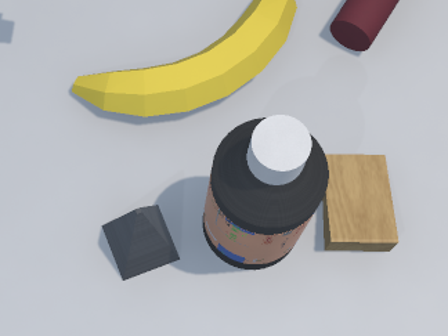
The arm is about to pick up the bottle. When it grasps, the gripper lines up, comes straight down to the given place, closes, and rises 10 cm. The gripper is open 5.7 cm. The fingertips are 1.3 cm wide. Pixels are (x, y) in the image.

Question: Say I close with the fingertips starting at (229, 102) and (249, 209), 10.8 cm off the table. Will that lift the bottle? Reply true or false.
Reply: false
